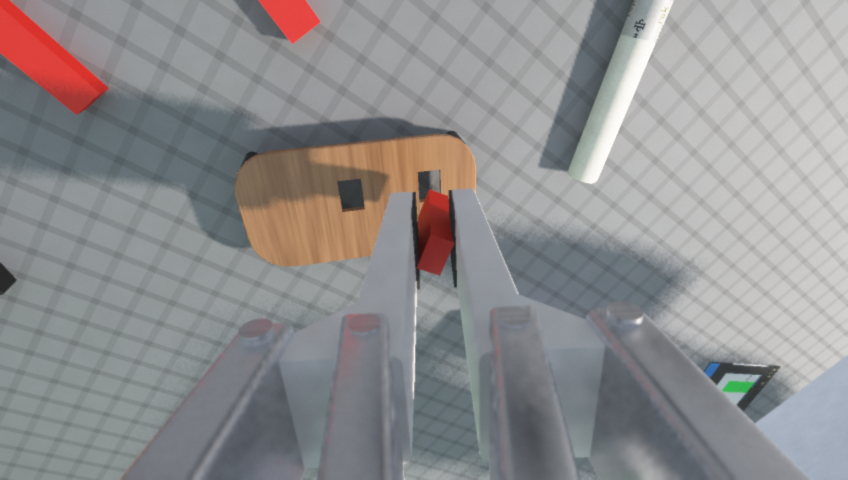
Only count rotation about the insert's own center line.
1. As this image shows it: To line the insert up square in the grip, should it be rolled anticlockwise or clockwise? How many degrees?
23° anticlockwise
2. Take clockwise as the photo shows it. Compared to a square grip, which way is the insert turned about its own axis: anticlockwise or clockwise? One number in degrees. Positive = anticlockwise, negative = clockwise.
-23
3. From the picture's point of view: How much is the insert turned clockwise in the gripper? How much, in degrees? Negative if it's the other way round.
23
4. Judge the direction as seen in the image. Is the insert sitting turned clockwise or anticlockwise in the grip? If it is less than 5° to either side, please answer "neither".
clockwise
